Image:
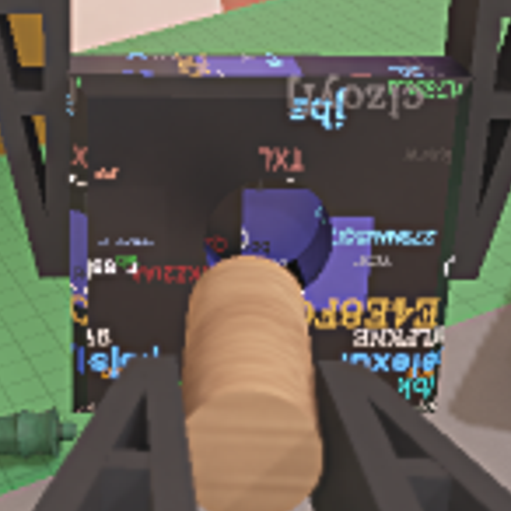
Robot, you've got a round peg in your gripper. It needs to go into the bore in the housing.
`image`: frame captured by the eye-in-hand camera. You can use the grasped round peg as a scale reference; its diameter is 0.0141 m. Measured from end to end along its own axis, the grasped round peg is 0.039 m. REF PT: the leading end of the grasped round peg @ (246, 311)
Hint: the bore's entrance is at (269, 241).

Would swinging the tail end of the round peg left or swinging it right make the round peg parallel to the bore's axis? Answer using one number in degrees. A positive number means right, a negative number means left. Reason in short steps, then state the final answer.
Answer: Tip at (246, 311)
30 mm back along its center line: (247, 417)
If it were straight, that would be at (273, 420)
The difference has a component of 23.6 px left
At about 9.89 px/mm, that's 23.6 / 9.89 = 2.4 mm
Its tail end leans asin(2.4 / 30) = 5° that way, so its tip points right
So: 5
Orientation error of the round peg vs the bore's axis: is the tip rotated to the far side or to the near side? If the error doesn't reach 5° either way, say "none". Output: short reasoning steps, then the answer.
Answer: Tip at (246, 311)
30 mm back along its center line: (247, 417)
If it were straight, that would be at (273, 420)
The difference has a component of 9.8 px to the near side
At about 8.79 px/mm, that's 9.8 / 8.79 = 1.1 mm
Its tail end leans asin(1.1 / 30) = 2° that way, so its tip points to the far side
So: none
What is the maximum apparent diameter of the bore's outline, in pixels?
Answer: 129 px
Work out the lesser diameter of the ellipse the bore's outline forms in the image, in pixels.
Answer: 120 px
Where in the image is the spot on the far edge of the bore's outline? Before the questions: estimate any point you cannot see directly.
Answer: (285, 298)
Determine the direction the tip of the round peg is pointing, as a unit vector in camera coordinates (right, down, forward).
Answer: [0.07, -0.42, 0.91]
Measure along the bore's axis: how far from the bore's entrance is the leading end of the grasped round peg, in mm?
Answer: 25.8 mm
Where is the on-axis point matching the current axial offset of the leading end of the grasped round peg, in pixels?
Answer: (291, 310)
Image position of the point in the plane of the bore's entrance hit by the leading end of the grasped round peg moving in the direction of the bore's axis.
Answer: (229, 241)
